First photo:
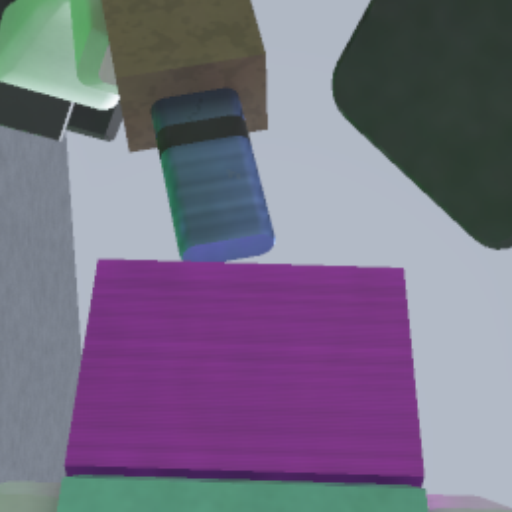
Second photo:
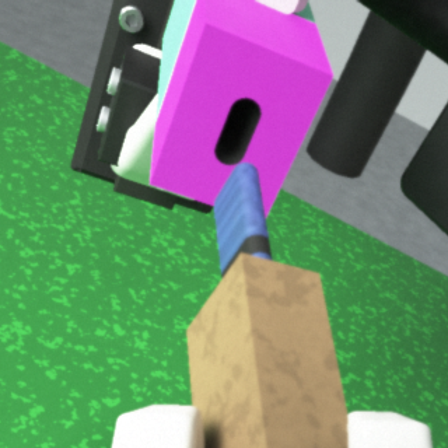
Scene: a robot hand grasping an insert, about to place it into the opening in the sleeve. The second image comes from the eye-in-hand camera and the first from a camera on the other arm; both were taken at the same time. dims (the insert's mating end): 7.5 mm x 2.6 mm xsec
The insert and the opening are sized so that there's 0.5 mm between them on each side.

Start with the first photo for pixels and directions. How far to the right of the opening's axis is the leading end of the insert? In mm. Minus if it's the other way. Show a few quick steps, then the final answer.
Tip at [228, 250], opening at [248, 342]
Gap along the axis ≈ 9.6 mm
Pushed straight in, it lands at [223, 341]
Its miss has a component of 24.5 px left
Scale that way ≈ 14.1 px/mm
Offset = 24.5 / 14.1 = 1.7 mm
=> -1.7
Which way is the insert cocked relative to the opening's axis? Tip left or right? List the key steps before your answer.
Tip at [228, 250]
20 mm back along its center line: [187, 69]
If it were straight, that would be at [236, 96]
The difference has a component of 49.2 px left
At about 11.51 px/mm, that's 49.2 / 11.51 = 4.3 mm
Its back end leans asin(4.3 / 20) = 12° that way, so its tip points right
=> right
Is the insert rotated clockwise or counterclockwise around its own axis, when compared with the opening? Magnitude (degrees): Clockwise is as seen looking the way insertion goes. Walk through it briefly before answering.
Across its tip, its midline runs from [180, 258] to [275, 242]
Matched to the opening, that would run from [180, 256] to [275, 244]
So it's rolled about 4° clockwise
=> 4° clockwise
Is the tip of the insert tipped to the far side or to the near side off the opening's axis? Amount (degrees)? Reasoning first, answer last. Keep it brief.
Tip at [228, 250]
20 mm back along its center line: [187, 69]
If it were straight, that would be at [236, 96]
The difference has a component of 29.2 px to the near side
At about 10.23 px/mm, that's 29.2 / 10.23 = 2.9 mm
Its back end leans asin(2.9 / 20) = 8° that way, so its tip points to the far side
=> 8° to the far side
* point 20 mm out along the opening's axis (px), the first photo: [253, 165]
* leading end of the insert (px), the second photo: [235, 186]
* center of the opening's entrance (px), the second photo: [237, 132]
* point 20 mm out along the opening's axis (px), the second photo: [245, 226]
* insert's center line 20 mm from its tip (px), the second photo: [255, 338]
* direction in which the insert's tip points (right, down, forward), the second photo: [-0.12, -0.85, 0.52]
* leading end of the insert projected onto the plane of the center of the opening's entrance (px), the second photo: [232, 145]
